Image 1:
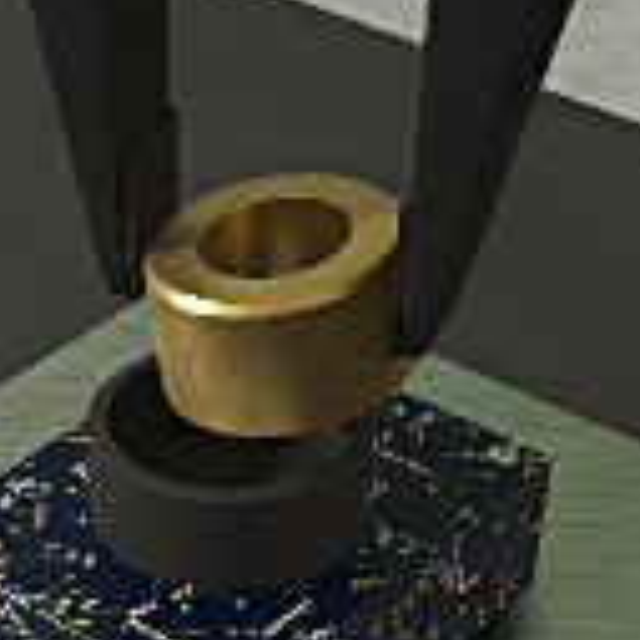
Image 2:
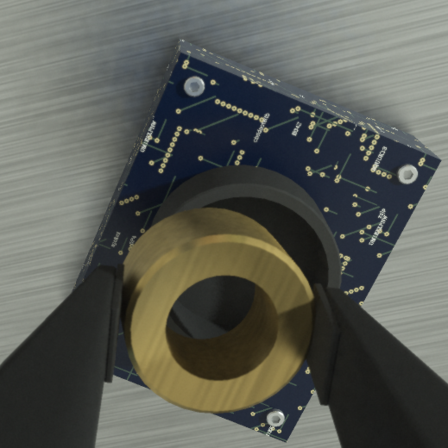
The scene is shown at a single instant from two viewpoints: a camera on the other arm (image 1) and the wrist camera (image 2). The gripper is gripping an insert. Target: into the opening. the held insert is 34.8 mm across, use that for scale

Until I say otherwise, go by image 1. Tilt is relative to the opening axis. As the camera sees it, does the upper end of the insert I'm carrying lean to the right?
No
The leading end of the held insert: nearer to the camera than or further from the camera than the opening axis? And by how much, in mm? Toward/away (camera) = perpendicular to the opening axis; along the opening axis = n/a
Nearer, 3 mm
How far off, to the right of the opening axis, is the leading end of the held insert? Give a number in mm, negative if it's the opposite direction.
8
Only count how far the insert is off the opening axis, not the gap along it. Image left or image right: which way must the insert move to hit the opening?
Image left
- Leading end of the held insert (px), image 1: [288, 362]
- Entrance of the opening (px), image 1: [230, 415]
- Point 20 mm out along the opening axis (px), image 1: [233, 281]
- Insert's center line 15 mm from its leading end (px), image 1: [276, 258]
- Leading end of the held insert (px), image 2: [204, 291]
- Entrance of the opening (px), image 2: [242, 277]
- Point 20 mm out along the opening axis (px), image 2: [251, 318]
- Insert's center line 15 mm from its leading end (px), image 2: [219, 322]
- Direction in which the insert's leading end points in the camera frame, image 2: [-0.07, -0.26, 0.96]
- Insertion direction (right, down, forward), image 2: [0.07, -0.30, 0.95]
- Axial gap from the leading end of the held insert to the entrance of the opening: 10 mm
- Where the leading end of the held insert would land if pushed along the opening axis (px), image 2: [202, 271]
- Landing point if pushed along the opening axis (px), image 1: [285, 429]
